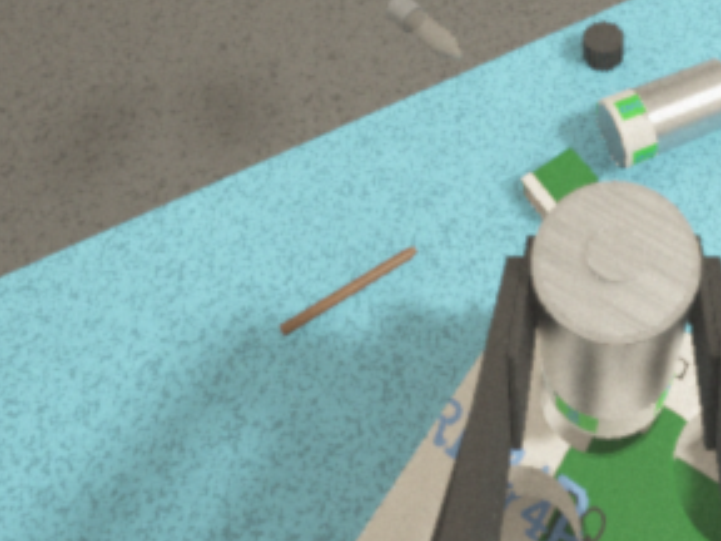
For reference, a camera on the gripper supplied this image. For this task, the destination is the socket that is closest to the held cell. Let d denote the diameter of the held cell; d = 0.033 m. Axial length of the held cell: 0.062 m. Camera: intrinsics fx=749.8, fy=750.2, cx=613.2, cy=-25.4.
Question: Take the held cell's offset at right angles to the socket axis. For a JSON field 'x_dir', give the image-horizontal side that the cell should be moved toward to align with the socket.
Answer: left

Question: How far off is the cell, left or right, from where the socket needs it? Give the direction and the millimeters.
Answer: 1.8 mm right

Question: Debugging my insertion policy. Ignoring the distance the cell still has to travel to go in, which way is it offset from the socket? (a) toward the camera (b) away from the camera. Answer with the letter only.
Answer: a

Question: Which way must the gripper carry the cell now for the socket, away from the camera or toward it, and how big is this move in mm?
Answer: Away from the camera, 2.6 mm.

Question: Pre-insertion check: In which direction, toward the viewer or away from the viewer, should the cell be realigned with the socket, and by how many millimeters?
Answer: Away from the viewer, 2.6 mm
